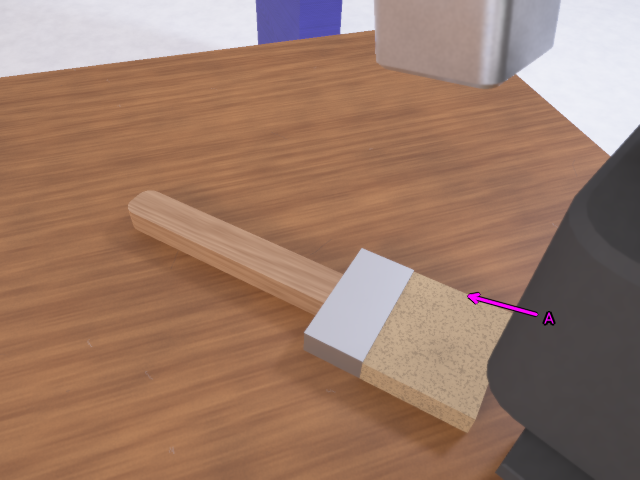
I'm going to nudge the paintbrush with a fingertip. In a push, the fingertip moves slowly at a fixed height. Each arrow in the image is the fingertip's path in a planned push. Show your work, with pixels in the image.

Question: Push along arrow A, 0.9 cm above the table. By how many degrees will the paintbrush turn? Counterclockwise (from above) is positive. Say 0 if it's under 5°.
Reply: Center of mass: [335, 297]
Path: [536, 314] to [469, 296]
Looking along the push, its line passes 1.9 cm right of the center of mass.
The fingertip meets that side 79° from head-on, so it slides along it, and the force ends up near the center of mass.
Answer: 0
